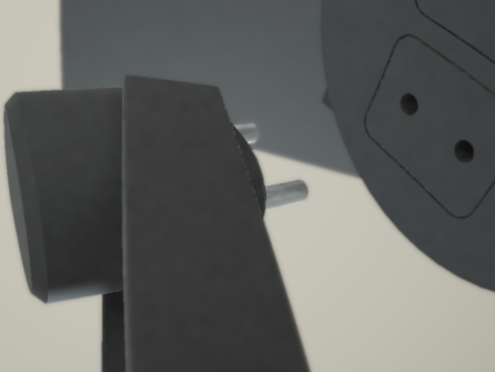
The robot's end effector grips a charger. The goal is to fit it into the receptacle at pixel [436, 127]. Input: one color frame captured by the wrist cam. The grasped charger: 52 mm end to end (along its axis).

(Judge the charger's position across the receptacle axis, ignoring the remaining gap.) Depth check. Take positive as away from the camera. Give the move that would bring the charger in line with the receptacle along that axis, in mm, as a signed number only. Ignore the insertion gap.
-13
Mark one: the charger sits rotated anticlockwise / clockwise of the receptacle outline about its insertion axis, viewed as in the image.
anticlockwise
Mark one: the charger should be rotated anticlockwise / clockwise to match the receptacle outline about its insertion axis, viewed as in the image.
clockwise
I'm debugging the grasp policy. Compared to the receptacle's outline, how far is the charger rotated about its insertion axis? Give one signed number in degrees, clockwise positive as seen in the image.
-3°
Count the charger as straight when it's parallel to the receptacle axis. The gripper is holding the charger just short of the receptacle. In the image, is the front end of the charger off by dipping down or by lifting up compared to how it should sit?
down
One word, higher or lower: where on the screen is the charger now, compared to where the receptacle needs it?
higher
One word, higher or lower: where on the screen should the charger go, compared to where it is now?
lower
